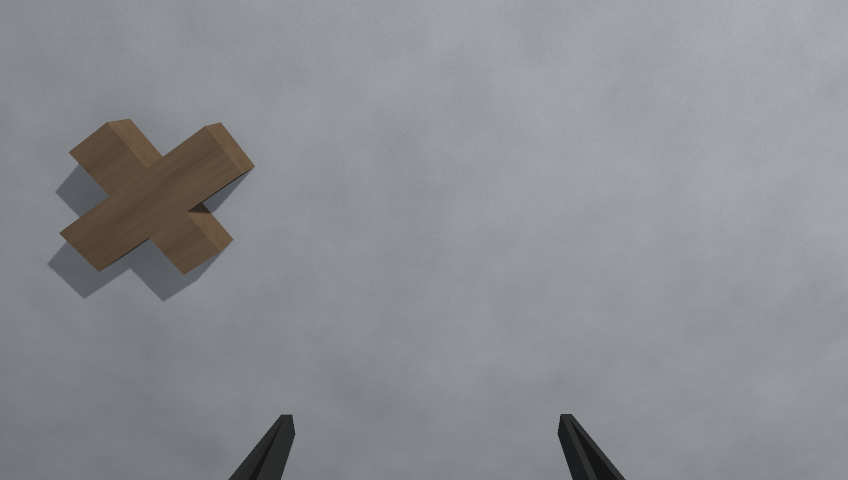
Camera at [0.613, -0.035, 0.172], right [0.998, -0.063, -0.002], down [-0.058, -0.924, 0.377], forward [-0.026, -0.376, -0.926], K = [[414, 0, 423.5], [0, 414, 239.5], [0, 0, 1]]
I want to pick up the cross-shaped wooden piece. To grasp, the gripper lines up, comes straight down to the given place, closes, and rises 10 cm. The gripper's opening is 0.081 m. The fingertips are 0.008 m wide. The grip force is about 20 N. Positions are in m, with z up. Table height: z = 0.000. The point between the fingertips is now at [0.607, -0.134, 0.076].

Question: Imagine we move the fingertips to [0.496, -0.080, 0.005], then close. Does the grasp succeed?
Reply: Yes.

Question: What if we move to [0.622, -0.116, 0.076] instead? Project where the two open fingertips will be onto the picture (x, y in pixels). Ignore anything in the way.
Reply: [333, 374] and [614, 373]

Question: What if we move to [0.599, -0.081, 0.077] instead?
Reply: [222, 271] and [540, 270]

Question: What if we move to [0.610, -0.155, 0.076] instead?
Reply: [314, 471] and [564, 471]

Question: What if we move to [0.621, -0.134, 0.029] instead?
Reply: [360, 332] and [558, 332]

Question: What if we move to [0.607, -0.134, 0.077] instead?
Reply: [292, 427] and [560, 427]

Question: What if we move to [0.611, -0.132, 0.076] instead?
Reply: [303, 418] and [571, 417]
